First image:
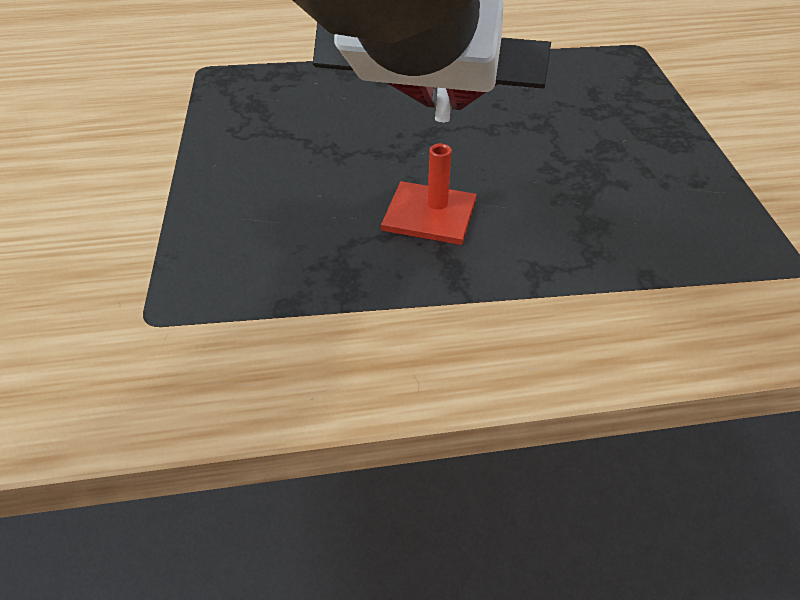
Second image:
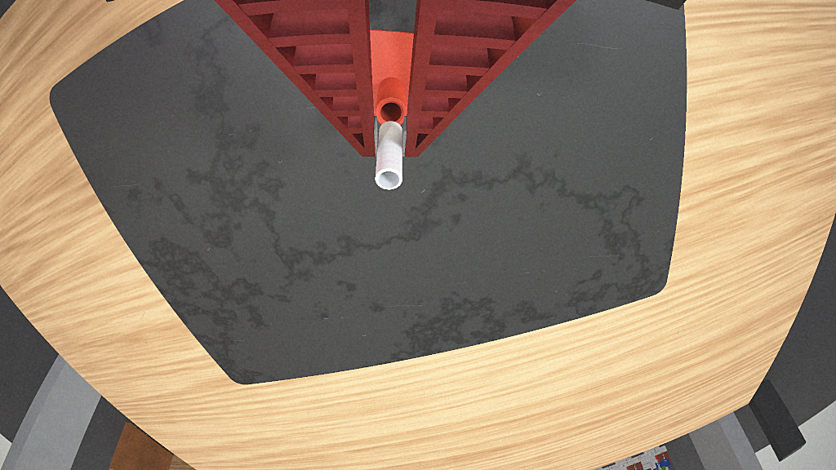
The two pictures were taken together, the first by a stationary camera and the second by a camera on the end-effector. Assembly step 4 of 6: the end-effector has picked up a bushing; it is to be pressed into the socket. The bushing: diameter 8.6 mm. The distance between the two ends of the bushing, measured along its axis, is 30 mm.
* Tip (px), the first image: (442, 119)
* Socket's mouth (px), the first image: (440, 149)
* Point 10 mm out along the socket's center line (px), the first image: (441, 135)
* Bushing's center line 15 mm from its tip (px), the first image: (444, 94)
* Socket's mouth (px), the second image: (390, 113)
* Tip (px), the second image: (390, 130)
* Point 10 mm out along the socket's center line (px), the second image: (390, 120)
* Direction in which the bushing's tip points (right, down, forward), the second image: [-0.03, -0.72, 0.69]
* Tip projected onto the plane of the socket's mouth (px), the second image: (390, 114)
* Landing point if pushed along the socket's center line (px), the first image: (440, 148)
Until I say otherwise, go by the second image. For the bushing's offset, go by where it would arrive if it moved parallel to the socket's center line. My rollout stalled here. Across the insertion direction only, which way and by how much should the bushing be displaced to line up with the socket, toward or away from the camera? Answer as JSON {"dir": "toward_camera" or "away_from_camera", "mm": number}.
{"dir": "toward_camera", "mm": 0.8}
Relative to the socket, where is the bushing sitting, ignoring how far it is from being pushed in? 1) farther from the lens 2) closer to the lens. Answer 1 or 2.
1
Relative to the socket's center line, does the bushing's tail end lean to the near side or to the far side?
Far side
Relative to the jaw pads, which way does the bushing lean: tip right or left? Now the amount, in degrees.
Right, 1°
